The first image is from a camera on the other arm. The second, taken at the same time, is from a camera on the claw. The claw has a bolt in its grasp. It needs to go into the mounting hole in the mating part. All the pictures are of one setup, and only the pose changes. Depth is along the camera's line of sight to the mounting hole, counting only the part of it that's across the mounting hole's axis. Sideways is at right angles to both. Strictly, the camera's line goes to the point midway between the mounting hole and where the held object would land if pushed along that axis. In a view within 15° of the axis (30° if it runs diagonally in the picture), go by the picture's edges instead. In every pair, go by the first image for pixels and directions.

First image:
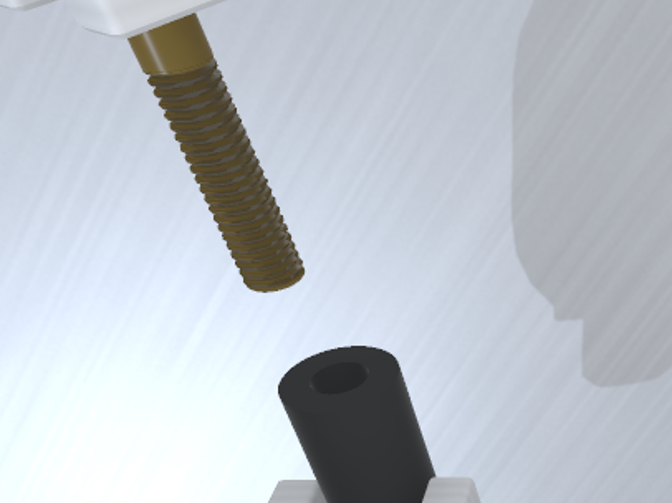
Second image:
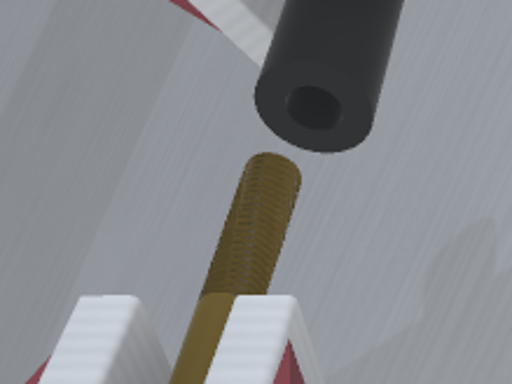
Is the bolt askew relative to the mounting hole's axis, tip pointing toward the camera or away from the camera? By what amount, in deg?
Away, 1°
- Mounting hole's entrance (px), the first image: [339, 377]

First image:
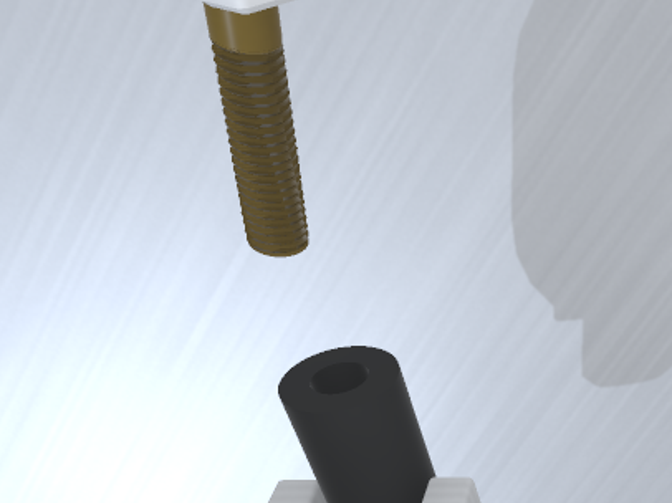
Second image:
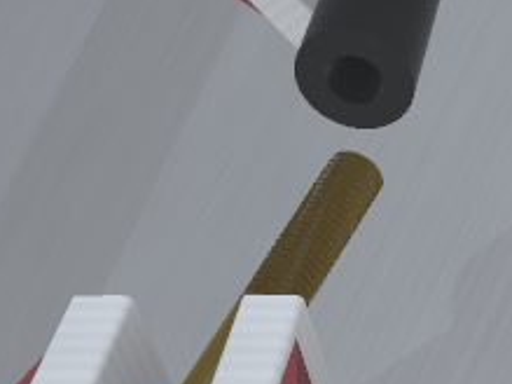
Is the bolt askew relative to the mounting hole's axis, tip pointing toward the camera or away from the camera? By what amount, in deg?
Away, 11°
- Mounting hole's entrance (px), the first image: [339, 377]

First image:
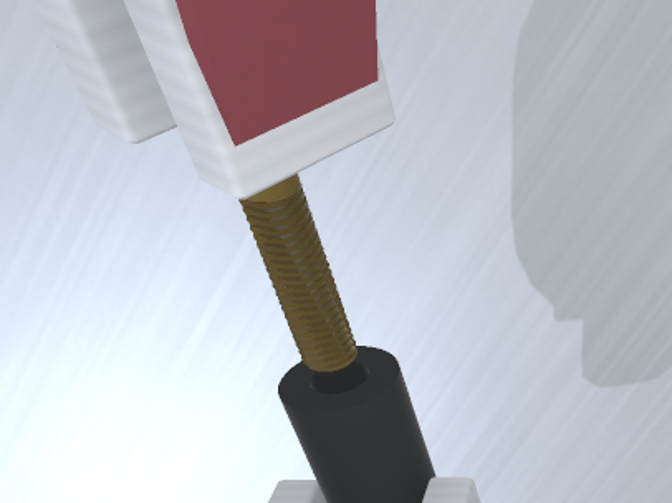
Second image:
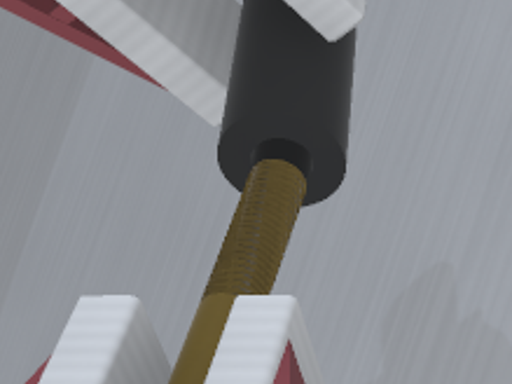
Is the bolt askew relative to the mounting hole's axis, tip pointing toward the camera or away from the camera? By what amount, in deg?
Away, 8°
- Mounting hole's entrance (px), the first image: [339, 377]

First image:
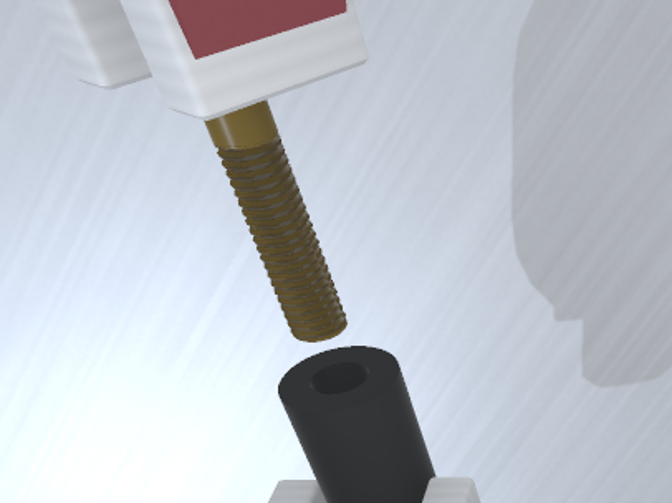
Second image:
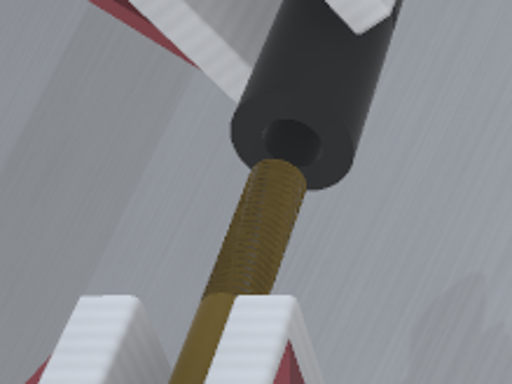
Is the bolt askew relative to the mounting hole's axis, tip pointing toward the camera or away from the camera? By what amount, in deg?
0°
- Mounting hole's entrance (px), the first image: [339, 377]
